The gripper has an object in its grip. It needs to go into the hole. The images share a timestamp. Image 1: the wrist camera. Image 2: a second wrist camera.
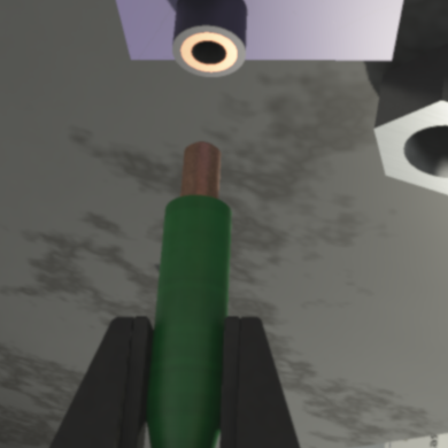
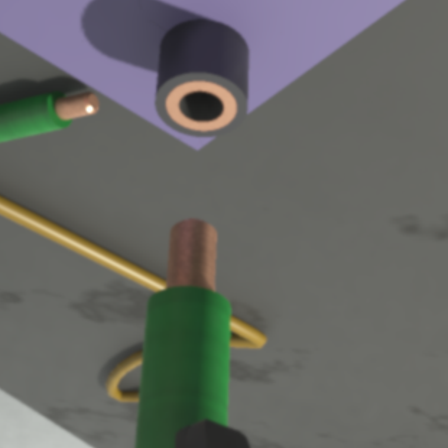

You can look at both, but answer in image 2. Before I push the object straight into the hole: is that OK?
Yes. It's lined up and straight, so slide it straight in.
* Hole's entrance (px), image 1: (209,52)
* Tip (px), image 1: (202,148)
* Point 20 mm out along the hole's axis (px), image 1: (202,152)
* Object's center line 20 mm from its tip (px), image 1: (194,269)
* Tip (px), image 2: (193,227)
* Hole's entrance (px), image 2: (201,106)
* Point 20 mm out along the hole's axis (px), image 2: (193,232)
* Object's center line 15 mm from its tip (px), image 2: (187,338)
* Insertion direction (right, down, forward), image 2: [0.00, -0.86, 0.51]
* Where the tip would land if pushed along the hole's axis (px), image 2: (201,105)
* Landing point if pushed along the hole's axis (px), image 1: (209,52)
